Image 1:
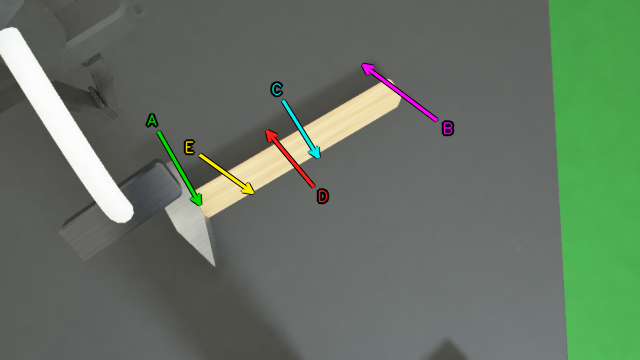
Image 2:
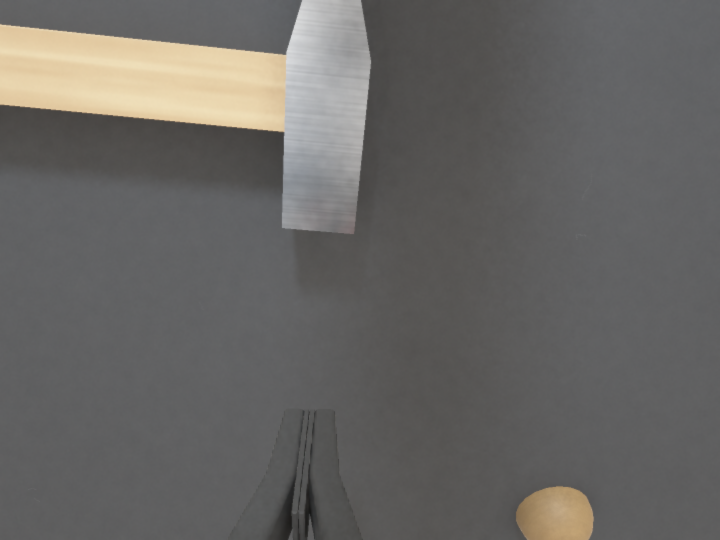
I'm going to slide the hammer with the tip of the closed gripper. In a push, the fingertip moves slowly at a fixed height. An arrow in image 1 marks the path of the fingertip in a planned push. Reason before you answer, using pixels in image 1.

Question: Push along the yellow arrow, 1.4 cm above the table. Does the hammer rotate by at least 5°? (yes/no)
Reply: Center of mass: (198, 201)
Path: (200, 155) to (251, 192)
Looking along the push, its line passes 3.6 cm left of the center of mass.
Pushing on the left turns it clockwise.
Answer: yes
